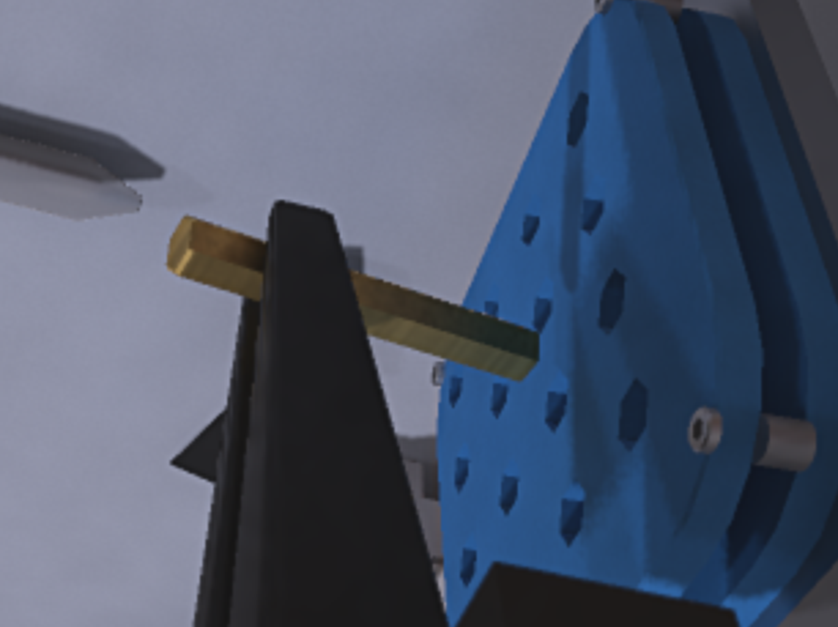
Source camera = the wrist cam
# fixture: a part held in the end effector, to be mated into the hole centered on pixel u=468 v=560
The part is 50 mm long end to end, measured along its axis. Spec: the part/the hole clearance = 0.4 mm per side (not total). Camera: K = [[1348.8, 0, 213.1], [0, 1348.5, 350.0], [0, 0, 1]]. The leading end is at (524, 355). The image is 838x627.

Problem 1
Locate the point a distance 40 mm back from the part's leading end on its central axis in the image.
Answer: (252, 267)
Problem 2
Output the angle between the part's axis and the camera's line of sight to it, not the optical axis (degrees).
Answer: 54 degrees
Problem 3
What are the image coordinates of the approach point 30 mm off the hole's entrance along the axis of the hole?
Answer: (272, 530)
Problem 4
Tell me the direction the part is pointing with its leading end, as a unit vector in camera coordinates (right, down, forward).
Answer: [0.88, 0.25, 0.40]
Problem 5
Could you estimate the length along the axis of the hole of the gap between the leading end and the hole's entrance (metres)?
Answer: 0.006 m
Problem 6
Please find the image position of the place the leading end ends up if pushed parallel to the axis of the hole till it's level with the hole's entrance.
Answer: (569, 362)
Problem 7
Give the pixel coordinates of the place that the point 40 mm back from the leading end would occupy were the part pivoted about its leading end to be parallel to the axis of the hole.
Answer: (215, 303)
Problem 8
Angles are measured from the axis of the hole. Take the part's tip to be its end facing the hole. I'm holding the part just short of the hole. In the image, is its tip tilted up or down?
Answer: Down
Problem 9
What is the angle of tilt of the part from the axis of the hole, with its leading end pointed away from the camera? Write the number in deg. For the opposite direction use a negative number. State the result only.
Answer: +20
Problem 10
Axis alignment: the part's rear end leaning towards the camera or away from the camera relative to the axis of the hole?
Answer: towards
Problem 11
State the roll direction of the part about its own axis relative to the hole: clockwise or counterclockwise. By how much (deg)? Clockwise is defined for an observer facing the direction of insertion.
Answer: counterclockwise, 8 degrees
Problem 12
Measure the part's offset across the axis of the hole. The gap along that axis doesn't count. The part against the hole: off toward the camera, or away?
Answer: toward the camera
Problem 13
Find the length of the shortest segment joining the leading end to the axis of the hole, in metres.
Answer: 0.043 m
